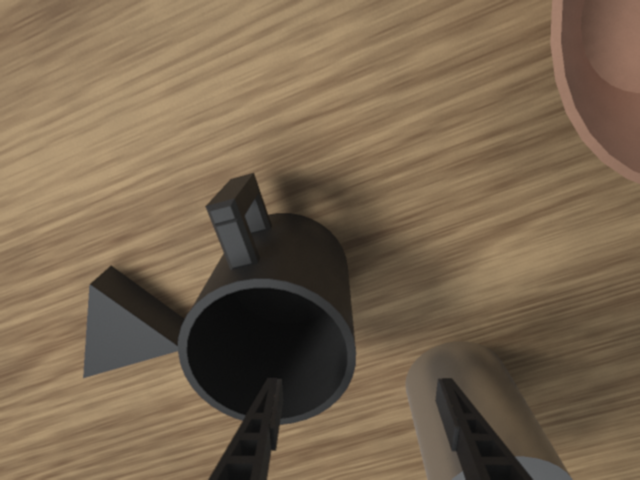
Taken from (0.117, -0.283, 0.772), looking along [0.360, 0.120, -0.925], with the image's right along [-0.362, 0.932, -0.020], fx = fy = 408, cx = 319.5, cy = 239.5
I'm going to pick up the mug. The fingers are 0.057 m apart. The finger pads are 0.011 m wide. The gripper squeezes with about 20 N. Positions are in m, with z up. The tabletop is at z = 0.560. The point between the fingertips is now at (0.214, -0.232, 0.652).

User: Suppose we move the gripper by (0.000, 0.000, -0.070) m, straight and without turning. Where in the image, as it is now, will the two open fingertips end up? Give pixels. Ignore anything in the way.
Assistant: (296, 295) and (403, 294)

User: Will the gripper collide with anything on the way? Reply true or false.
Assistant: false
